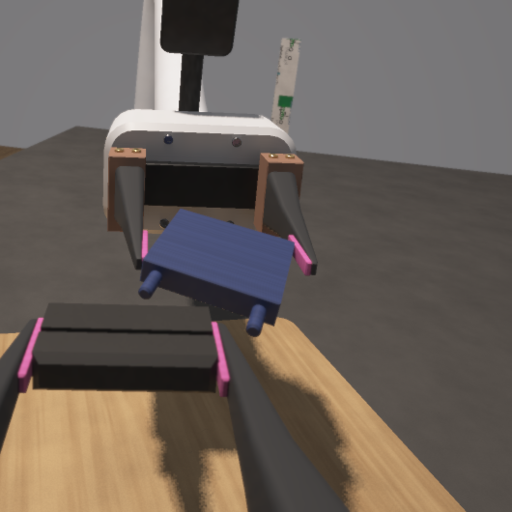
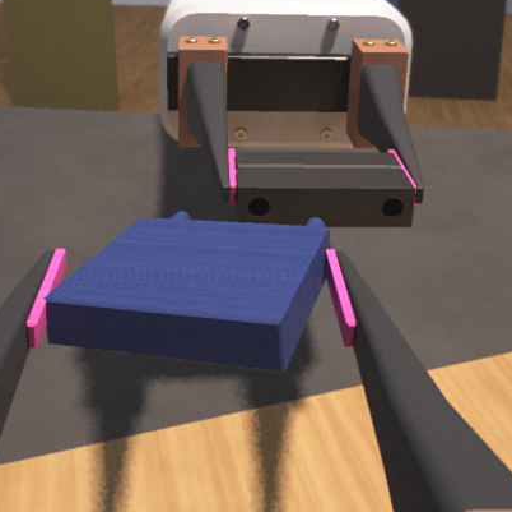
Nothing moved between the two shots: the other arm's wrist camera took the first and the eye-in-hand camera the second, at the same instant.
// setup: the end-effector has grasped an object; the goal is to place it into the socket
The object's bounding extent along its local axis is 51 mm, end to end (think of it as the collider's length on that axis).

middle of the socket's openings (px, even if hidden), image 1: x=128, y=321
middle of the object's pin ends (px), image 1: x=197, y=312
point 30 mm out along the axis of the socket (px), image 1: x=131, y=272
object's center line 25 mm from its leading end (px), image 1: x=217, y=269
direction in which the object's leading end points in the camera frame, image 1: [-0.33, 0.33, -0.89]
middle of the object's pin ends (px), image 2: x=247, y=221
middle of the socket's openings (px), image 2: x=326, y=207
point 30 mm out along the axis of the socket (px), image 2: x=348, y=278
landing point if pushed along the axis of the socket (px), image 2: x=246, y=208
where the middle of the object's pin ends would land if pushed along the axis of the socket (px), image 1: x=199, y=324
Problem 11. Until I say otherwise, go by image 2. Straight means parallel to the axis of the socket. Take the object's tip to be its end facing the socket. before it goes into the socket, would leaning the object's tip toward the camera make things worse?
no
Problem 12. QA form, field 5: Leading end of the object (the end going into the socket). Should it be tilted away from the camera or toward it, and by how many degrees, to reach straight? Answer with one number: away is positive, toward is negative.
-11°
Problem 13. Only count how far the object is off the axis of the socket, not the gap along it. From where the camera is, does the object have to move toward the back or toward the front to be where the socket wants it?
back
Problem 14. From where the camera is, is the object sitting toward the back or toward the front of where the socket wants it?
front
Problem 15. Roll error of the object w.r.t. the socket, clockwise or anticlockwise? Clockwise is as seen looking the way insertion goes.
anticlockwise
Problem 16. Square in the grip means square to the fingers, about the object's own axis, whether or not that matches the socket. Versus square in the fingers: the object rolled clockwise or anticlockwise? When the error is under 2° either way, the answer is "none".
anticlockwise
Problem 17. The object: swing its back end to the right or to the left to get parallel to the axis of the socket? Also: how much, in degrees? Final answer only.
19° right
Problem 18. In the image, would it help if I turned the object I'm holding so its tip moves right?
No
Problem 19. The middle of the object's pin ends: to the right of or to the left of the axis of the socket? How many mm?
19 mm left
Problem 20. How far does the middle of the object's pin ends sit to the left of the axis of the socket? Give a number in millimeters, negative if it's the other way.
19
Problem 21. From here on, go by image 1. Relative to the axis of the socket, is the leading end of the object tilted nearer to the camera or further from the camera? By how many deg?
4° further
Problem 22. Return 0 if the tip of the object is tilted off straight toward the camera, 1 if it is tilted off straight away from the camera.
1
